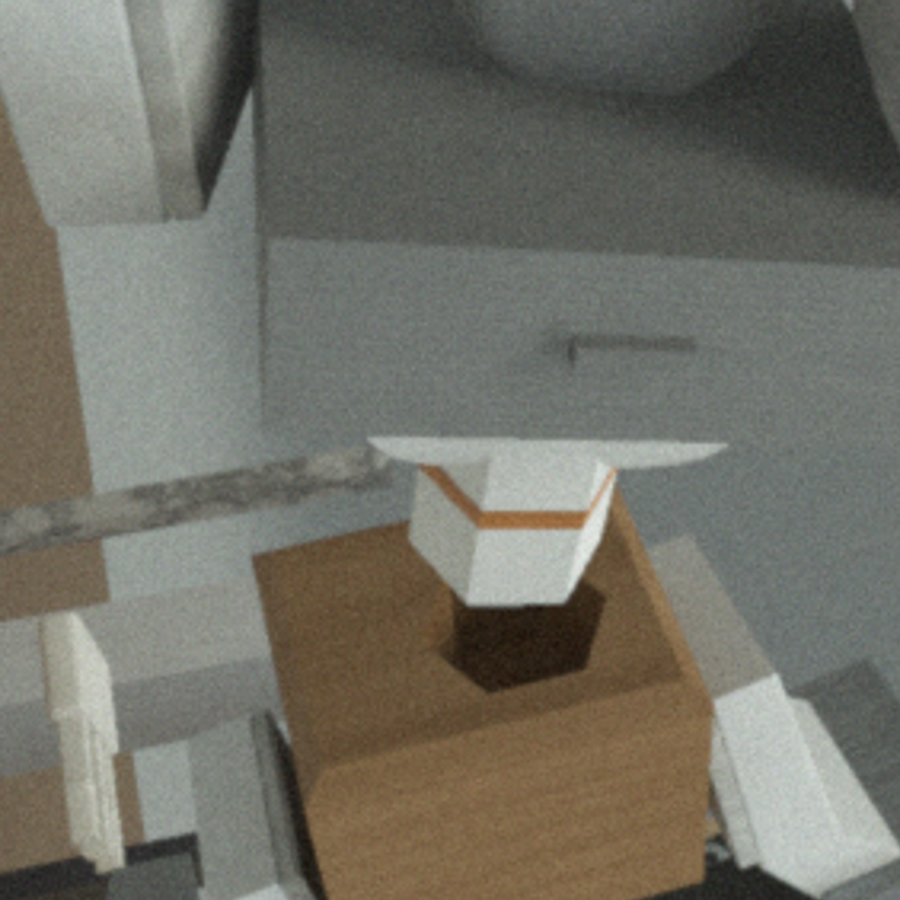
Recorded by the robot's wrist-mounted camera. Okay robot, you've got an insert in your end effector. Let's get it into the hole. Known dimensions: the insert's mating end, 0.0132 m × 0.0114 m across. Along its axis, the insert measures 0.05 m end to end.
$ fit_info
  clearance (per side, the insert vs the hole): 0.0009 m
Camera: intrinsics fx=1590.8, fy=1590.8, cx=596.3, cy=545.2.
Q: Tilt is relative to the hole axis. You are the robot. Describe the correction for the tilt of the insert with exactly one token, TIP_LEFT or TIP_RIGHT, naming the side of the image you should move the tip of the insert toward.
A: TIP_RIGHT
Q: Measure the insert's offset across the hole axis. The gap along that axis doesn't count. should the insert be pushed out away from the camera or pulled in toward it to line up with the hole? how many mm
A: pushed out away from the camera, 6.7 mm
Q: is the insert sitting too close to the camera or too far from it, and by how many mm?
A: too close to the camera, 6.7 mm
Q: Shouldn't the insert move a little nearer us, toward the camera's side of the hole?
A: No
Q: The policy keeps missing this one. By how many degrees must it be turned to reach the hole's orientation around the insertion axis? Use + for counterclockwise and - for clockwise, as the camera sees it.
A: 8°
